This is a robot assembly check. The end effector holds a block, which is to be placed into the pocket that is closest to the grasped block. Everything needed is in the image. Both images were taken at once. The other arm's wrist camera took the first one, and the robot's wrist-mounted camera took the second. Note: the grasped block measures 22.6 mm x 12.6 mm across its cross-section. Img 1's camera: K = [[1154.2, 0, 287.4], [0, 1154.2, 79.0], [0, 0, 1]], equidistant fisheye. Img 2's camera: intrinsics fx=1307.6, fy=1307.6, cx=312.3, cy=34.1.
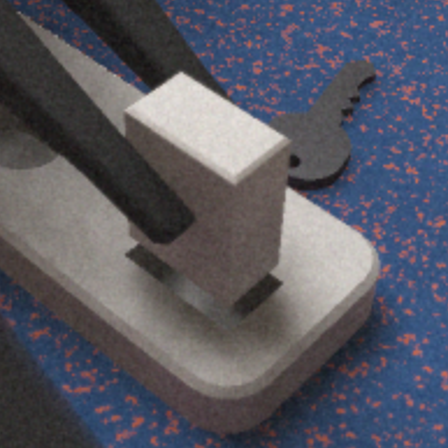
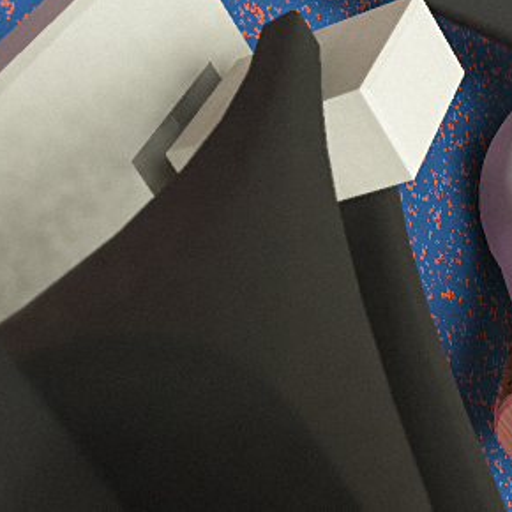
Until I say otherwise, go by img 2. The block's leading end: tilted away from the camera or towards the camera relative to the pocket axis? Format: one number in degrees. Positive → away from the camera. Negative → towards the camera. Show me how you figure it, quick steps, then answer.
If it were straight, the block would be seen about 53° from end-on
It's seen about 53° from end-on
Its tail end leans 53 - 53 = 0°
Answer: 0

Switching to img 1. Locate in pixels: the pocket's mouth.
(203, 269)

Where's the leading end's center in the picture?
(202, 253)

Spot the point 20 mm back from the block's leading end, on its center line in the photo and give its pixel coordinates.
(205, 169)

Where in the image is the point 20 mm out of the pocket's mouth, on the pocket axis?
(205, 188)

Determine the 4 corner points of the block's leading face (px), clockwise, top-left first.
(135, 238), (179, 204), (271, 267), (227, 305)

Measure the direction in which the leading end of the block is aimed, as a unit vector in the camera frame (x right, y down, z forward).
[-0.07, 0.76, 0.65]

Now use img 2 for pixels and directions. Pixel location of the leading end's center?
(224, 145)

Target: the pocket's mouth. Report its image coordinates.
(201, 152)

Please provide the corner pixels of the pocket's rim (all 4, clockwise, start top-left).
(210, 61), (262, 143), (191, 251), (130, 161)

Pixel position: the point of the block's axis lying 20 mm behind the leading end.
(350, 103)

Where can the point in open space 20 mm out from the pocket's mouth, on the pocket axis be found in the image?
(323, 111)

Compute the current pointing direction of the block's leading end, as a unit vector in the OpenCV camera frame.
[-0.80, 0.30, 0.52]

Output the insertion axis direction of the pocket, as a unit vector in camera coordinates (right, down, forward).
[-0.80, 0.30, 0.52]

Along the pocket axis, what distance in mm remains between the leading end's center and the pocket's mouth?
4.1 mm

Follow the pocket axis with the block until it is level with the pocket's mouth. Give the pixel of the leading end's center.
(200, 153)

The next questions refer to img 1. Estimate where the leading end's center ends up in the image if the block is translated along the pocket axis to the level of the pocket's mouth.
(202, 268)
